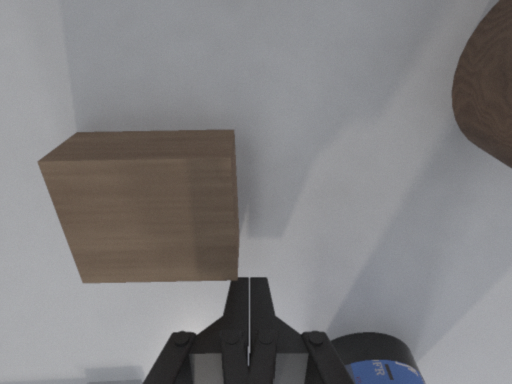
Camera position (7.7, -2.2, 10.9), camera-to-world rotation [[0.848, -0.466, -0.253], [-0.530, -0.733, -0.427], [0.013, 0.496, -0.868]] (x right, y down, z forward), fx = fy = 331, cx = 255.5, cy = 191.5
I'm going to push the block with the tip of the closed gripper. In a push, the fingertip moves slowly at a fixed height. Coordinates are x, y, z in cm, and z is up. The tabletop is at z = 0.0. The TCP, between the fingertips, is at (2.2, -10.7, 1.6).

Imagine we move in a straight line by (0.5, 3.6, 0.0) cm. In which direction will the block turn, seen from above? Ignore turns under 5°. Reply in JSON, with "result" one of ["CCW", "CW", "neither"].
{"result": "CCW"}

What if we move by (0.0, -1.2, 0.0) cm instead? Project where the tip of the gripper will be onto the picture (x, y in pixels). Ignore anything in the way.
(264, 316)
